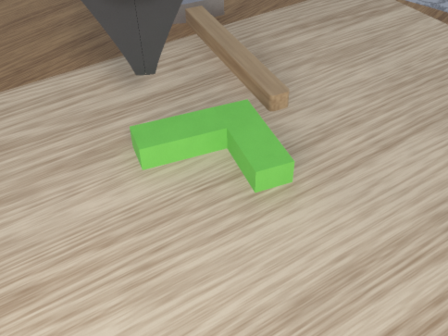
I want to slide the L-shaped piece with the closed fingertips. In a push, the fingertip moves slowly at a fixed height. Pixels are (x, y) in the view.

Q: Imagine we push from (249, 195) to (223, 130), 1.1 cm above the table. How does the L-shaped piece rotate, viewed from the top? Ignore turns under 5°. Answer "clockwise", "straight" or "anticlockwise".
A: anticlockwise
